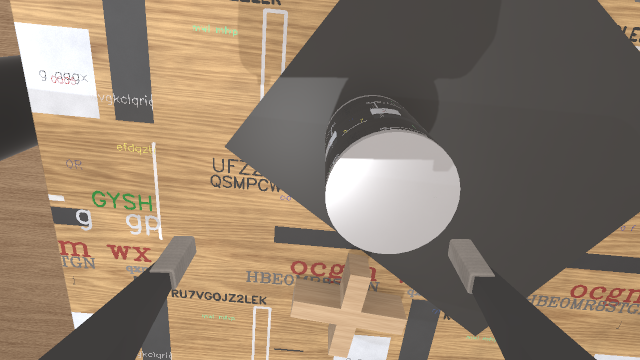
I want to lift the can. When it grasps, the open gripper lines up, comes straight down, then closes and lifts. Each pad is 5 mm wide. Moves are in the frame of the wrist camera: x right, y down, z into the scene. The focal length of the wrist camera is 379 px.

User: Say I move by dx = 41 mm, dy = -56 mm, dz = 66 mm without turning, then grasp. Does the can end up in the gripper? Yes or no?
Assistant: No

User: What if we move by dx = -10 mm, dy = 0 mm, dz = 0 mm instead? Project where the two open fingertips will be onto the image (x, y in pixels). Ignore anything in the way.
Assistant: (170, 244) and (423, 247)

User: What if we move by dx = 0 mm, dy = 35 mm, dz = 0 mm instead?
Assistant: (195, 330) and (448, 334)

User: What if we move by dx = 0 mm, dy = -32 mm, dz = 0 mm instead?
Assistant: (195, 166) and (448, 168)
